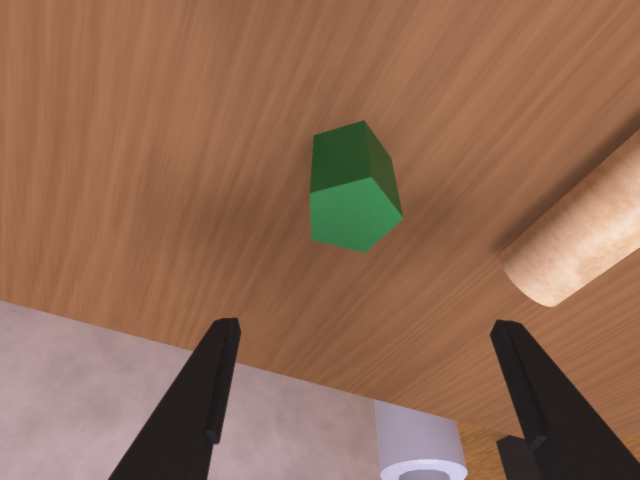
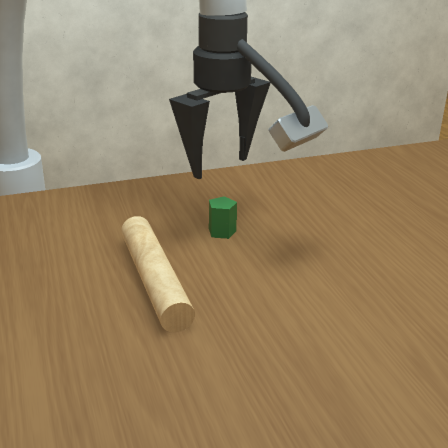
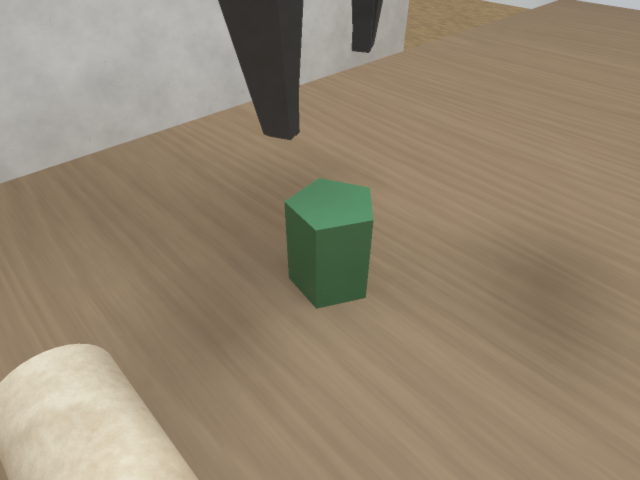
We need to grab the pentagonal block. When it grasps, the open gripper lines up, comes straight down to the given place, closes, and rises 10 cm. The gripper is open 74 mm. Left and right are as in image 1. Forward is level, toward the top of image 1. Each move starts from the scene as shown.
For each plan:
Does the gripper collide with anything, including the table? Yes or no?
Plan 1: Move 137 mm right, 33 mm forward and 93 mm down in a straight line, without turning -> Yes
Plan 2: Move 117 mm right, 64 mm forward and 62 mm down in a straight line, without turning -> Yes
